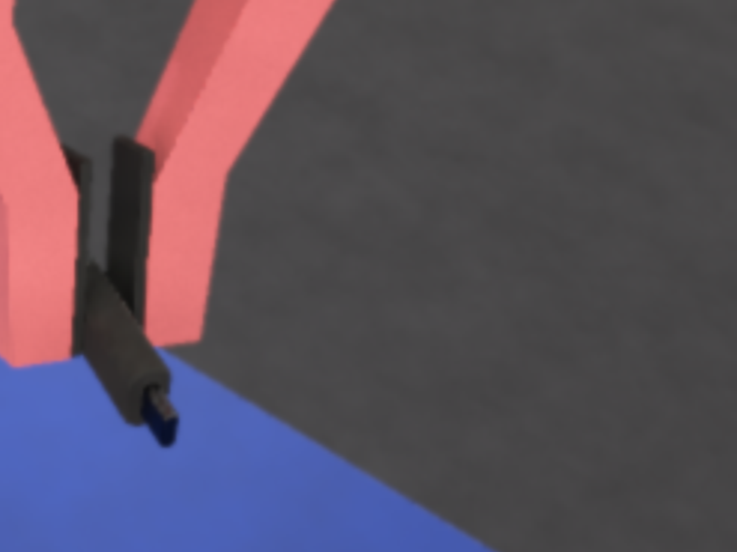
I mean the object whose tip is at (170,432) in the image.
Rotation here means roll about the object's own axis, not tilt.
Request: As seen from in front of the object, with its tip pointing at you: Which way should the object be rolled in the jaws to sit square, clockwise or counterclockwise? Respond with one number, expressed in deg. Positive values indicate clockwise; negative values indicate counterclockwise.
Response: 10
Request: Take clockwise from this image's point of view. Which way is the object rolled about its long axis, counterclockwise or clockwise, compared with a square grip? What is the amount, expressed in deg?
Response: Counterclockwise, 10°
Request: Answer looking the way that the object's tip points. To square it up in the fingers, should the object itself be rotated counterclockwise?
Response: Yes
